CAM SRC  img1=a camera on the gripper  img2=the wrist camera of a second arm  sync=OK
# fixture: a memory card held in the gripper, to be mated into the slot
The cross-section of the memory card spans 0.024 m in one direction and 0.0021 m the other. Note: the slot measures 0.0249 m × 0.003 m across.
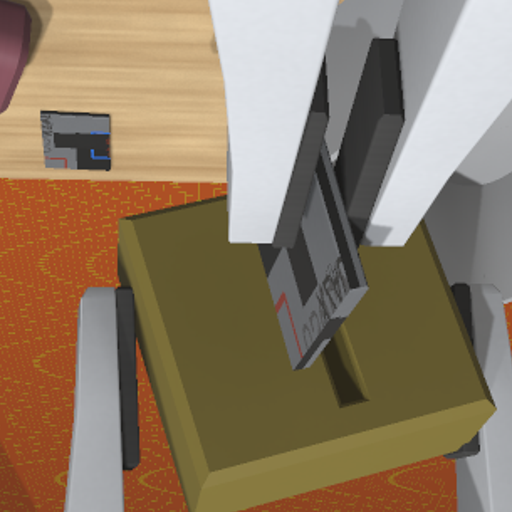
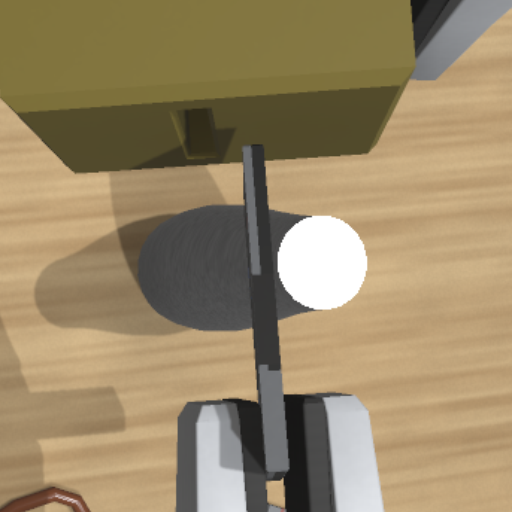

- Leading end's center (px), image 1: (274, 276)
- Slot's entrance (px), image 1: (322, 309)
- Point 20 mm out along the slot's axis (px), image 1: (351, 235)
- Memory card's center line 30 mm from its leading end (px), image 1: (321, 182)
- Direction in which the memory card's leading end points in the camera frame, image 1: [-0.14, 0.21, 0.97]
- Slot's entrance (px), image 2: (197, 136)
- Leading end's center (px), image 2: (252, 178)
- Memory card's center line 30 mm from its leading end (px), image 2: (273, 456)
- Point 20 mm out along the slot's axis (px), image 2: (208, 322)
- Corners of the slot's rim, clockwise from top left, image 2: (175, 111), (206, 109), (216, 156), (191, 158)
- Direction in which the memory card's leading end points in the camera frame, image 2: [-0.05, -0.96, 0.27]
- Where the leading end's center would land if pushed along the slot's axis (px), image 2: (250, 139)
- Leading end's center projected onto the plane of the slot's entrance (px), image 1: (270, 291)

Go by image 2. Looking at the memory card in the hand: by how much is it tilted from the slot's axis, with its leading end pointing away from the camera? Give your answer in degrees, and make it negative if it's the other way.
7

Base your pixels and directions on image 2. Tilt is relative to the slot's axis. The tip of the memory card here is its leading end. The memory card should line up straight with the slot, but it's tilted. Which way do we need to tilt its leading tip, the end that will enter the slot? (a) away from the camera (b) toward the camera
b

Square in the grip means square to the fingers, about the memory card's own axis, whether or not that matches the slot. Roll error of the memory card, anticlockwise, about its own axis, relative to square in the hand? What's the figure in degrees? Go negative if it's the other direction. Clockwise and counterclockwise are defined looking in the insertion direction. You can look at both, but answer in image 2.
14

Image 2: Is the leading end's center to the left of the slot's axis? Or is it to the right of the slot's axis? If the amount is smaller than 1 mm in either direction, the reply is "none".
Right

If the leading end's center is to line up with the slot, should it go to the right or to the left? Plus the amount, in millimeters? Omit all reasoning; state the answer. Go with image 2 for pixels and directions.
Left, 5.6 mm

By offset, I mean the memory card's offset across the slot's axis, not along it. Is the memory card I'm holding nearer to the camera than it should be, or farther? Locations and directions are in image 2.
It's farther than it should be.
